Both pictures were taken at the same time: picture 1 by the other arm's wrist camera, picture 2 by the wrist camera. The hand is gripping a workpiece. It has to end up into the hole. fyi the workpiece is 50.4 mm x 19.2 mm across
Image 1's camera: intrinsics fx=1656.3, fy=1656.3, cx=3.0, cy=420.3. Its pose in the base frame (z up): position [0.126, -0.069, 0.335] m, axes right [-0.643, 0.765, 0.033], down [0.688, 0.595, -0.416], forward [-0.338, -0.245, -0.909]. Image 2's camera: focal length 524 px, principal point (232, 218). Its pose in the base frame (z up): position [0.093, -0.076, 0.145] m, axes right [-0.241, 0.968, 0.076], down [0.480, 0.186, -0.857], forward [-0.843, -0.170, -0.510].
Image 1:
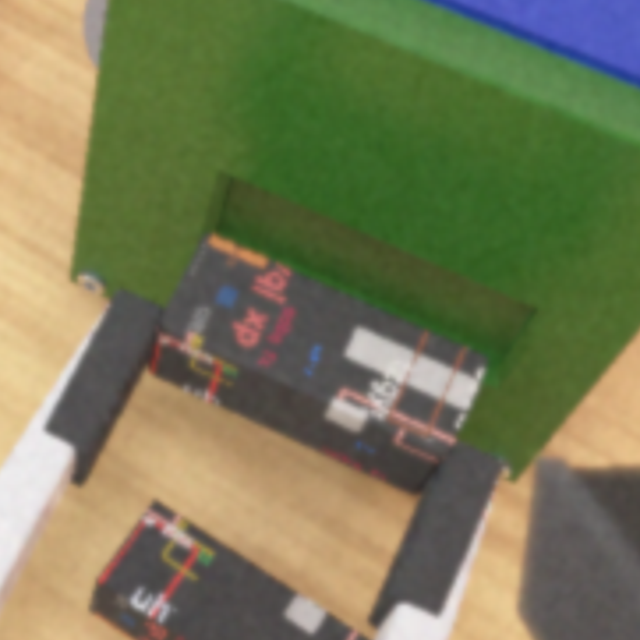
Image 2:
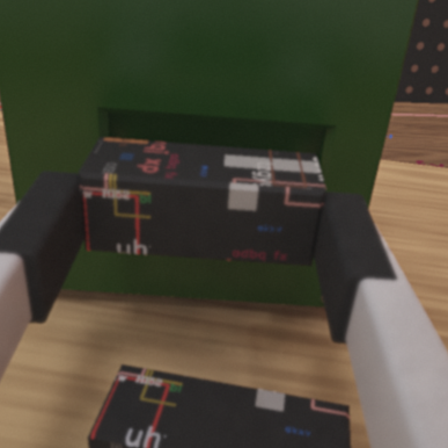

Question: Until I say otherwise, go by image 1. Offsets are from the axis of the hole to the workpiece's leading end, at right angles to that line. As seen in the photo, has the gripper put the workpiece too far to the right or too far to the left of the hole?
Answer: It has put it too far to the left.
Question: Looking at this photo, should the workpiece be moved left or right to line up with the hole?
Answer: It should be moved right.
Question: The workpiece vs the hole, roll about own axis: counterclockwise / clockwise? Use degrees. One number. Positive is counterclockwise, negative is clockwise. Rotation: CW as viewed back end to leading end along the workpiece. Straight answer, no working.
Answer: 0
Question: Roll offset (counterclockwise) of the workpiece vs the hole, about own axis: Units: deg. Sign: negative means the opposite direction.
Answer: 0
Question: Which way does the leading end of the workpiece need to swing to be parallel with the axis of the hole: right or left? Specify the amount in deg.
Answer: 0°
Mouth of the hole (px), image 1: (362, 282)
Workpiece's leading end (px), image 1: (334, 318)
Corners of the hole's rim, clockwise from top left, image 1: (227, 180), (536, 315), (492, 380), (206, 253)
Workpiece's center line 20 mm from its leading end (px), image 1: (289, 412)
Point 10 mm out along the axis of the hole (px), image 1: (341, 328)
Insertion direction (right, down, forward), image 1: [0.45, -0.81, 0.38]
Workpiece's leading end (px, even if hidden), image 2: (206, 180)
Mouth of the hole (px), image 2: (214, 167)
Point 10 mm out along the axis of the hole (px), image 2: (212, 185)
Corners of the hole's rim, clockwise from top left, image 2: (105, 115), (327, 132), (313, 215), (110, 200)
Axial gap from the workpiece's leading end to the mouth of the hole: 9.2 mm
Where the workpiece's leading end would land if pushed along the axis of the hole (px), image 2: (208, 164)
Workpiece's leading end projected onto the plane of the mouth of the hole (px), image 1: (354, 276)
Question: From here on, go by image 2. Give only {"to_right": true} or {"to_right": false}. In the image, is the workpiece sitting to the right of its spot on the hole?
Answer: {"to_right": false}
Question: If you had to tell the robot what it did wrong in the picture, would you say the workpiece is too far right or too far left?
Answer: I'd say it's too far left.
